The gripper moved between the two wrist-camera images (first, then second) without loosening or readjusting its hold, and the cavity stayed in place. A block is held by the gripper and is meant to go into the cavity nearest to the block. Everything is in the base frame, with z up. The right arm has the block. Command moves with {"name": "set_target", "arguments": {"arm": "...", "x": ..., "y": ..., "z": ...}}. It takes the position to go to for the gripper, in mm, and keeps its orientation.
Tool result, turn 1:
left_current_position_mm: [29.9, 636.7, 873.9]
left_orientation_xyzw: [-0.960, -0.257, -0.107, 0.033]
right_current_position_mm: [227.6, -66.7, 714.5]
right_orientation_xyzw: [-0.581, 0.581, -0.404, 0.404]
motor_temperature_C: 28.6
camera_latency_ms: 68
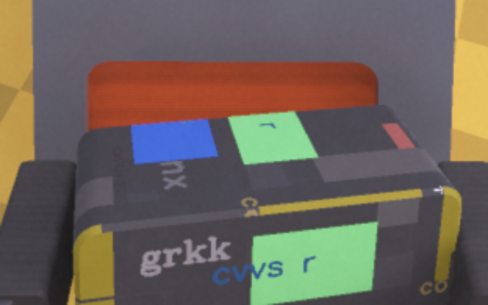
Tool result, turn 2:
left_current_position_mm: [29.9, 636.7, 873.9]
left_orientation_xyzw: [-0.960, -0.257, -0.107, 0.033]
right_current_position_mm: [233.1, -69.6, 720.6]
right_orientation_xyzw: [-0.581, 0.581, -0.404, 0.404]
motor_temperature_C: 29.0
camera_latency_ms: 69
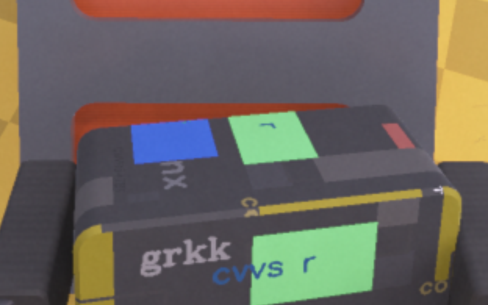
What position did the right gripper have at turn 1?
[227.6, -66.7, 714.5]
